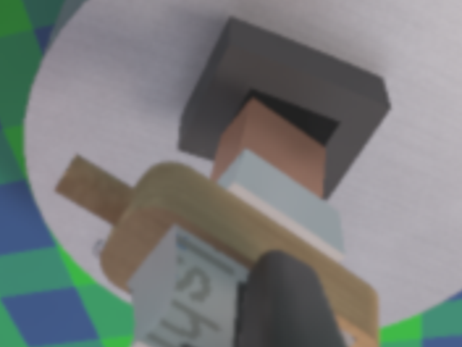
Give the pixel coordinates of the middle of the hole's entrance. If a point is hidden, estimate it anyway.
(282, 128)

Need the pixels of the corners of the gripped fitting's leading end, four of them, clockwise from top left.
(253, 98), (323, 147), (293, 178), (225, 133)

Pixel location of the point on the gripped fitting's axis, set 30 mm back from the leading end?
(252, 258)

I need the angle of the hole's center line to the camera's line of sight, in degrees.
36 degrees

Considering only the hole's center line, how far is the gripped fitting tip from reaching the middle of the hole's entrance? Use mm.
4.9 mm

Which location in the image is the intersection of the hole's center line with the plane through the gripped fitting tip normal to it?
(284, 146)

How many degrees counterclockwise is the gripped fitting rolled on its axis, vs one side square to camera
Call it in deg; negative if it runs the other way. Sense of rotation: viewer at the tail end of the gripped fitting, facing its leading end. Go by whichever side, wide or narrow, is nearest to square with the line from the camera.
-27

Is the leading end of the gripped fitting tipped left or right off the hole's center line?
right

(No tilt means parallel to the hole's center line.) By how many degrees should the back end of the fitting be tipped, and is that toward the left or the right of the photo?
7°, toward the right.

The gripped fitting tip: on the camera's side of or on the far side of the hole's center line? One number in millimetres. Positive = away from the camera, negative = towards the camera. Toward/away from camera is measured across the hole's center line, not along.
-1.4

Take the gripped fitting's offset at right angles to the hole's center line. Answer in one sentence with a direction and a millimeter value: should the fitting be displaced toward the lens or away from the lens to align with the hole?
It should be displaced 1.4 mm away from the lens.

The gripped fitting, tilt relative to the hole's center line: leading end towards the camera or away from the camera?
away

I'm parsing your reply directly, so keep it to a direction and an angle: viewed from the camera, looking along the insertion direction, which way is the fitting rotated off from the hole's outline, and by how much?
clockwise 11°

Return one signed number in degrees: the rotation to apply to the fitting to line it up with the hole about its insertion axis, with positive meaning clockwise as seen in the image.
-11

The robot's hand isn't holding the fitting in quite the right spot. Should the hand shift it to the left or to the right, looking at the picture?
It should shift it to the right.
